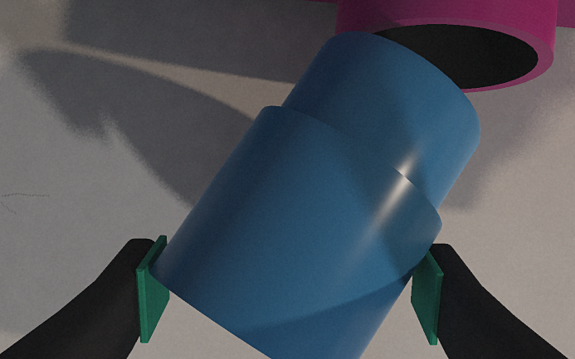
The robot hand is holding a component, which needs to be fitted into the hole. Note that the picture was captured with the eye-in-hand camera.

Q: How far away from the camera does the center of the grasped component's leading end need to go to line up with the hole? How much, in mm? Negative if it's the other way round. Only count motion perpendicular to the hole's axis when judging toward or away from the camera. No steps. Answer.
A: +6.4
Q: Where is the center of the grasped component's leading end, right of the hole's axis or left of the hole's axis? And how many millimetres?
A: 5.1 mm left
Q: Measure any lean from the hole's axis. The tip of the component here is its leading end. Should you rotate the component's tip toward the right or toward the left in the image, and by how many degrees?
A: Toward the left, 27°
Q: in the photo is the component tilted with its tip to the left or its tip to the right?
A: right
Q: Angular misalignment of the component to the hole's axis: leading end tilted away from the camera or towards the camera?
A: Away
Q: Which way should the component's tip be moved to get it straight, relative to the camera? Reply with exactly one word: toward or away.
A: toward
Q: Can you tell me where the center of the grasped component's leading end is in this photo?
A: (403, 92)
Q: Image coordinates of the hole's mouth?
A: (440, 61)
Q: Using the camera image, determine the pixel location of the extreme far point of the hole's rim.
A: (435, 89)
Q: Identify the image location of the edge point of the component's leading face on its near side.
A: (411, 50)
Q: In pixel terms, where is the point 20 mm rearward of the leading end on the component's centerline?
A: (329, 204)
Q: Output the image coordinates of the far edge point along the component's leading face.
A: (397, 124)
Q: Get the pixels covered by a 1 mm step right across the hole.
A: 6.5
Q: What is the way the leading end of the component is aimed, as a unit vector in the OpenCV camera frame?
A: [0.54, -0.83, 0.13]
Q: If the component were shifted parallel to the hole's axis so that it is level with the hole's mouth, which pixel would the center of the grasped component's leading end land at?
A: (407, 45)
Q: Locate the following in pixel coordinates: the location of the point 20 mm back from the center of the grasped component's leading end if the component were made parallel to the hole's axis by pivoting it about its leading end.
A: (392, 227)
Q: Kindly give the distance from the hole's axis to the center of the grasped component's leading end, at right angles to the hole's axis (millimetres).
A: 8.2
